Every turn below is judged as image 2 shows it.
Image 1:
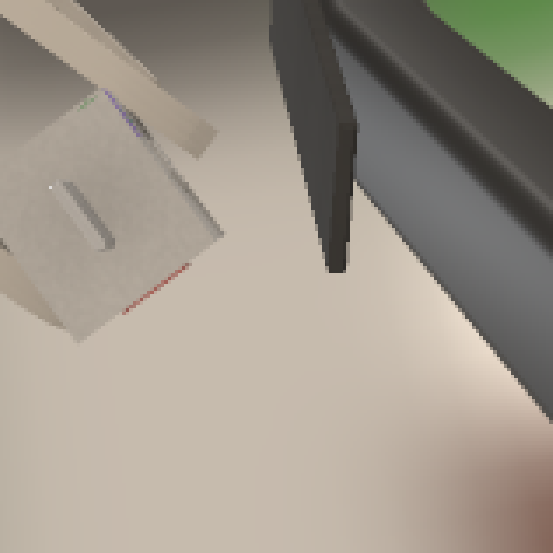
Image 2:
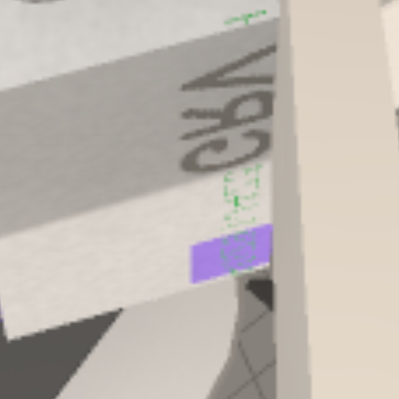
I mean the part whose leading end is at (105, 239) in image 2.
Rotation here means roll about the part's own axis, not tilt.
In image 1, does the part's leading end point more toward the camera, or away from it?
toward

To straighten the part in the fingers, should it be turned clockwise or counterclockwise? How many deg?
17 degrees clockwise
